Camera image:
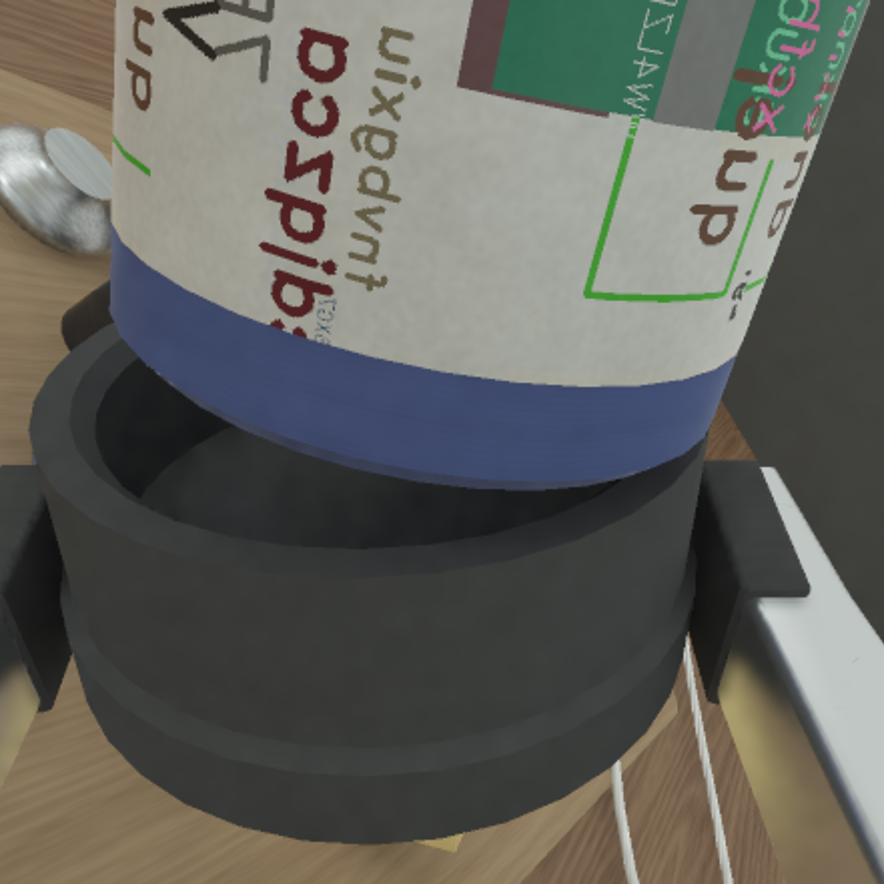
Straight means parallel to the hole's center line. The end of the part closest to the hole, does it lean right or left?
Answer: It leans left.

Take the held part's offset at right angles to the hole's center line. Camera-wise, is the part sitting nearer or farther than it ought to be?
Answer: nearer

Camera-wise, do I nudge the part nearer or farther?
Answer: farther

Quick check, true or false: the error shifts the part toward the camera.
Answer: True

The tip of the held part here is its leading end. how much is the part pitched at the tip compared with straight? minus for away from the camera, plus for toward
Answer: +3°

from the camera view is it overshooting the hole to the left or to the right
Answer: to the right

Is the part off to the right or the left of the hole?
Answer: It's off to the right.
